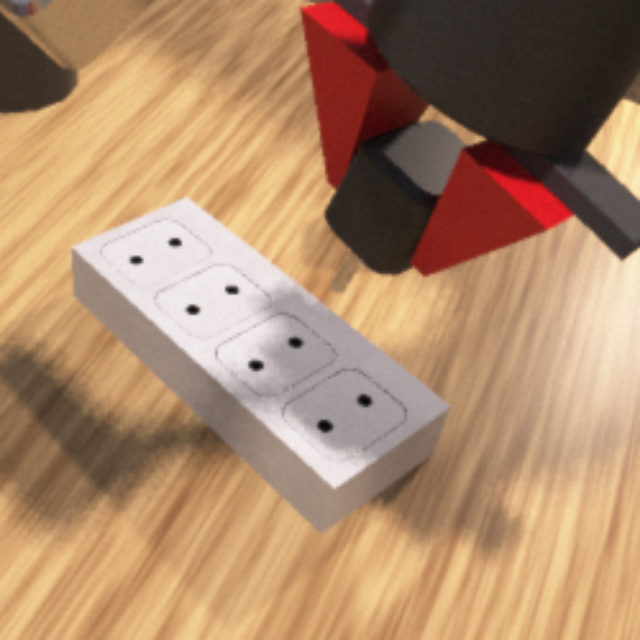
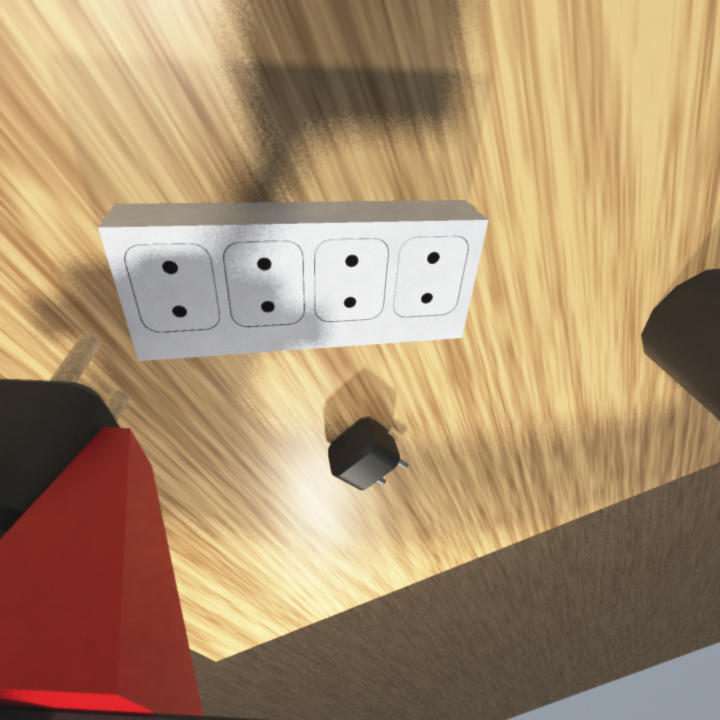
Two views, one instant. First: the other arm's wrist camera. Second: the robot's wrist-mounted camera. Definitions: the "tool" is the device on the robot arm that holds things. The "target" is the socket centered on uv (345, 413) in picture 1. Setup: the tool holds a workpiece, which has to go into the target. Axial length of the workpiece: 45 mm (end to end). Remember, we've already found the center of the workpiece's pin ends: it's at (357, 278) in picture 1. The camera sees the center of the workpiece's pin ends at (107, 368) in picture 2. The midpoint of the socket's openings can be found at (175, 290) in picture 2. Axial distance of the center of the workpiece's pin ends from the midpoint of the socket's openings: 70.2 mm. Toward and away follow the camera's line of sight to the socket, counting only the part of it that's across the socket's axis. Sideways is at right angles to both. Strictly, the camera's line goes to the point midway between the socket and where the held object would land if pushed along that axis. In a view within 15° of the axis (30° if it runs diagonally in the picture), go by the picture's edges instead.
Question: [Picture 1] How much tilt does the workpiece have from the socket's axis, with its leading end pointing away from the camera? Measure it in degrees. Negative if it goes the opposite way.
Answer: 0
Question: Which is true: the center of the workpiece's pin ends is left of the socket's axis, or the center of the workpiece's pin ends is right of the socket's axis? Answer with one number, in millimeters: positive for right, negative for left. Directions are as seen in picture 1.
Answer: -5.9
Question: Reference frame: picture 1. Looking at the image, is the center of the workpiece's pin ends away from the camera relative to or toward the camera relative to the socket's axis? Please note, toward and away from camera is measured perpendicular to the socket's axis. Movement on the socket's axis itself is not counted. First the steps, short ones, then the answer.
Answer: Picture 1: leading end at (357, 278), socket at (345, 413)
Picture 2: leading end at (107, 368), socket at (175, 290)
Let g be the gap along the axis, d the offset away from picture 1's camera, and s the offset to the right in picture 1
s ≈ -5.9 mm
In picture 1 it looks 36.3 mm out along the axis: 0.68 g + 0.73 d + 0.01 s = 36.3
In picture 2 it looks -10.2 mm across the axis (right is positive): 0.84 d - 0.55 s = -10.2
Solving: g = 70.7 mm, d = -16.0 mm
Answer: toward
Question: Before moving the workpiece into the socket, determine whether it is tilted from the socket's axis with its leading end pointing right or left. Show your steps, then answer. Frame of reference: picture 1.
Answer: Leading end at (357, 278)
30 mm back along its center line: (407, 199)
If it were straight, that would be at (376, 188)
The difference has a component of 32.2 px right
At about 3.93 px/mm, that's 32.2 / 3.93 = 8.2 mm
Its tail end leans asin(8.2 / 30) = 16° that way, so its leading end points left
Answer: left
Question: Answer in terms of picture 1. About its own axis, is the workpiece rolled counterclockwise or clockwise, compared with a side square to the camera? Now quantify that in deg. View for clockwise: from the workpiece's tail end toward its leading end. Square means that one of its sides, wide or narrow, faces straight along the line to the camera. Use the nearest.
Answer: clockwise, 20°
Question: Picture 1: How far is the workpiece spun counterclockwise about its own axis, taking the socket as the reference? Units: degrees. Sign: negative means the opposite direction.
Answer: +3
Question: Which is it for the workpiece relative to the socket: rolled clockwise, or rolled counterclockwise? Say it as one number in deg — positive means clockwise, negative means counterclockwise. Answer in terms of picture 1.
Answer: -3
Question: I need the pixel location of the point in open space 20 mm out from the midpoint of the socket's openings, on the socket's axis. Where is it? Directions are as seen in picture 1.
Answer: (355, 371)
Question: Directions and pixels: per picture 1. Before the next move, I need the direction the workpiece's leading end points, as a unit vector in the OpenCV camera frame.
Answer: [-0.29, 0.63, 0.72]
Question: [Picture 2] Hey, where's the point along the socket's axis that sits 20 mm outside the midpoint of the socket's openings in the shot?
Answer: (168, 317)
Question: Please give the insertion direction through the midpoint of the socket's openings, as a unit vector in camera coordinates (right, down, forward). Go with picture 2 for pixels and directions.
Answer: [-0.20, -0.60, 0.78]
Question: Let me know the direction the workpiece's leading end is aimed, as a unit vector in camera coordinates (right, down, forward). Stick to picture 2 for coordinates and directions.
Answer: [0.04, -0.71, 0.70]
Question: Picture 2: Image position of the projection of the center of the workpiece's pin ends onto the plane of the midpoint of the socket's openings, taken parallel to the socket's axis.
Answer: (153, 249)
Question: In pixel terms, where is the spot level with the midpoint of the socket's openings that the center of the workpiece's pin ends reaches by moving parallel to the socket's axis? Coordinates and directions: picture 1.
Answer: (318, 444)
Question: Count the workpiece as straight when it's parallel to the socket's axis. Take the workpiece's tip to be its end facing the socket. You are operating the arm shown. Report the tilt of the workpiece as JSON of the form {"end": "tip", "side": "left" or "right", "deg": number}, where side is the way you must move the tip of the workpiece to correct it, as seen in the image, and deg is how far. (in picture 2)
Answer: {"end": "tip", "side": "left", "deg": 8}
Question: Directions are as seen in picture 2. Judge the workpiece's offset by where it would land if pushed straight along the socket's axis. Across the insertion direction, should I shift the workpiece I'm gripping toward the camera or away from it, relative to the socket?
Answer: I should shift it away from the camera.
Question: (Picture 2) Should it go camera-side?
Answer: No.
